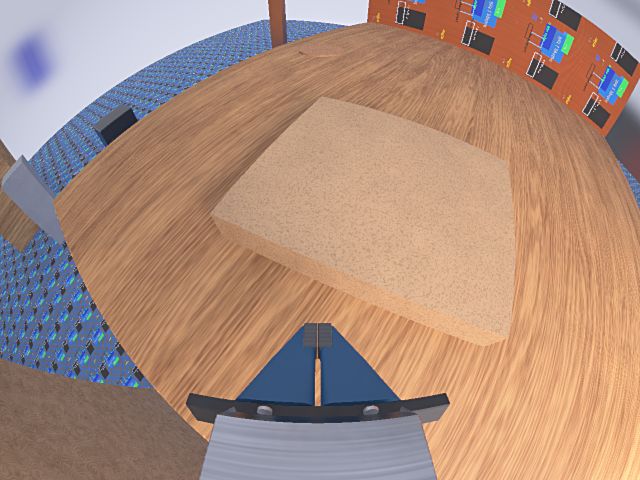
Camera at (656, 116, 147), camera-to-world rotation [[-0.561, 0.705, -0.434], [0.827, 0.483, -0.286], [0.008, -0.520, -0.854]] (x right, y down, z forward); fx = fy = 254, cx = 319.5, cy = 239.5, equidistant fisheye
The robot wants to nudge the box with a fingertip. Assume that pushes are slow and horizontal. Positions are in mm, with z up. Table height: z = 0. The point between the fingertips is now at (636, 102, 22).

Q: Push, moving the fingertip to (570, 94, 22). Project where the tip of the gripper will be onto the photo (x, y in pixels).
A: (368, 229)

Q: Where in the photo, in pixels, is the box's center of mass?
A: (392, 188)

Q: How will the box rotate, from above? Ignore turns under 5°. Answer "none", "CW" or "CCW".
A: none

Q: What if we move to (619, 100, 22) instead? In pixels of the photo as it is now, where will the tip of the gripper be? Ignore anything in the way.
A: (332, 301)

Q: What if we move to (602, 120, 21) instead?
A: (382, 296)

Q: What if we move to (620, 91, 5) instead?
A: (317, 302)
